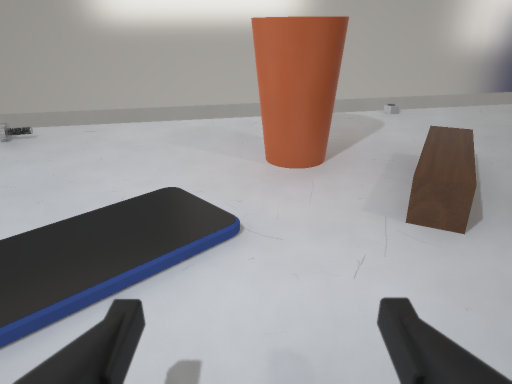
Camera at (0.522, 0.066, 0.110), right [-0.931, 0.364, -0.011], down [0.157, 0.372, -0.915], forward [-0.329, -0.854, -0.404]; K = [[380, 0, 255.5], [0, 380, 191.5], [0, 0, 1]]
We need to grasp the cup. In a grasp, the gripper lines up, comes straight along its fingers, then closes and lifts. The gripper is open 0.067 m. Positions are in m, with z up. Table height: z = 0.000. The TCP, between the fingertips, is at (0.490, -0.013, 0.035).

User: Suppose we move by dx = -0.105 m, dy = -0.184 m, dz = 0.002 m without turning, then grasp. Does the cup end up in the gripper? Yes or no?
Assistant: No

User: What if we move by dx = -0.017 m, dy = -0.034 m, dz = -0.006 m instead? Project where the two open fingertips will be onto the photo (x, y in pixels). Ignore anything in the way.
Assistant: (181, 256) and (356, 255)

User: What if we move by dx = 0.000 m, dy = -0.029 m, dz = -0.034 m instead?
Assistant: (147, 333) and (319, 332)

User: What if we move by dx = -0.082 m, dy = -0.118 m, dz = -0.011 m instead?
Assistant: (258, 173) and (364, 172)

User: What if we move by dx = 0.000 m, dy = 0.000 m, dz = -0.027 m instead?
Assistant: (155, 379) and (367, 379)
